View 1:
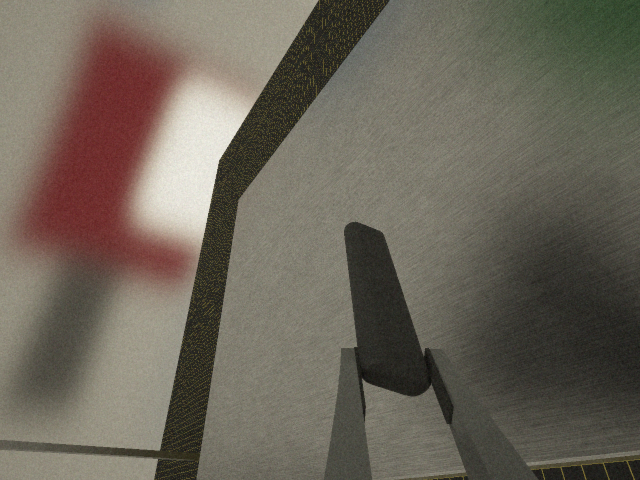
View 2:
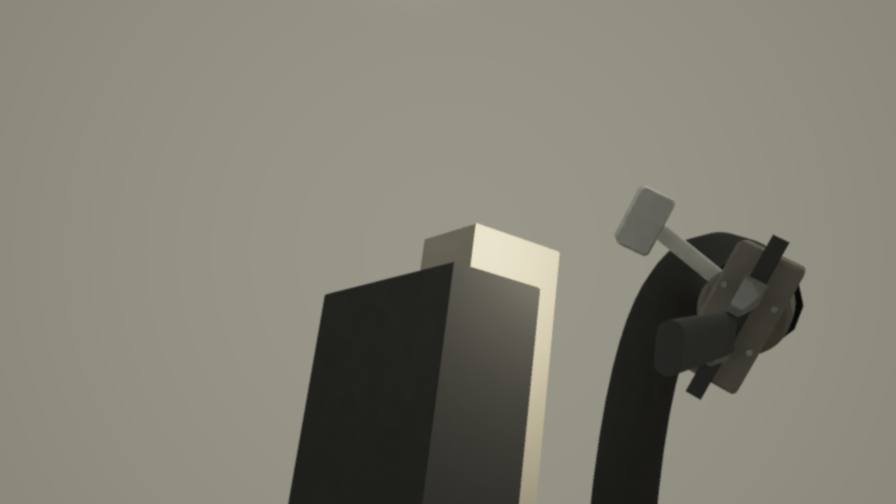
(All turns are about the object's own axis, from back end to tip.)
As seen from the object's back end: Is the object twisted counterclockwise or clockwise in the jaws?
clockwise

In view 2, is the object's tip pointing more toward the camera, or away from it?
toward

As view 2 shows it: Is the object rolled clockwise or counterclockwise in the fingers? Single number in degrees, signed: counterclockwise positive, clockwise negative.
23

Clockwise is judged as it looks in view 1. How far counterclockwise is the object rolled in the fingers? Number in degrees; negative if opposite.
-23
